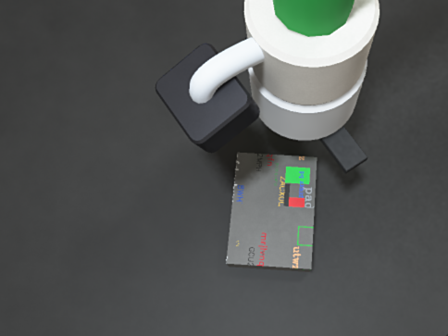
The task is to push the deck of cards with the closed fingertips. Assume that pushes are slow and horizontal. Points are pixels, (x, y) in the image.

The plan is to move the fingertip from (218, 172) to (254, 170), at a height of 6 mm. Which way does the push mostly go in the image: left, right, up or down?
right

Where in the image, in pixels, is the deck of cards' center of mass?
(273, 211)

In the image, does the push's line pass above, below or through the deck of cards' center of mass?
Above it

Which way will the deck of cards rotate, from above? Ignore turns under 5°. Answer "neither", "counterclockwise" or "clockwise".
clockwise
